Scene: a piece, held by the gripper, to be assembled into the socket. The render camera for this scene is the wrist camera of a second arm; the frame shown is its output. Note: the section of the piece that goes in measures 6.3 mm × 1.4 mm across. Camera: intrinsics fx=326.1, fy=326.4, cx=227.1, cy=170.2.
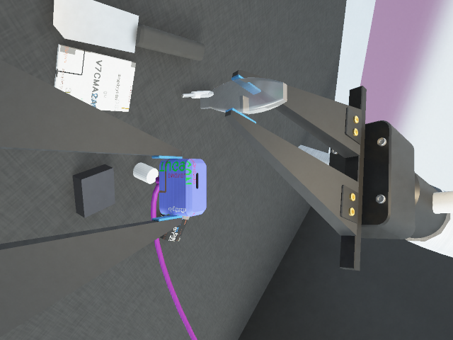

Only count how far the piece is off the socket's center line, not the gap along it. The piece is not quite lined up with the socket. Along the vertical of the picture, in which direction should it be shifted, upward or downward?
Downward

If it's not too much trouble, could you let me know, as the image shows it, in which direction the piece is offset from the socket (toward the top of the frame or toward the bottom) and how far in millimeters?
Toward the top of the frame, 33.9 mm

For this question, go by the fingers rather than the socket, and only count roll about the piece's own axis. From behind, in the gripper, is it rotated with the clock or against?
against

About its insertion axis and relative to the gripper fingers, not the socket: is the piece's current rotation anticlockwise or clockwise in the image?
anticlockwise

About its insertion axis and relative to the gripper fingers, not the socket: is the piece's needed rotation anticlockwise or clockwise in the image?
clockwise

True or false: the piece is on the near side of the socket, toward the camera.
False

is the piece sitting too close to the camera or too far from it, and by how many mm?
too far from the camera, 6.4 mm

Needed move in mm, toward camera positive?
6.4 mm
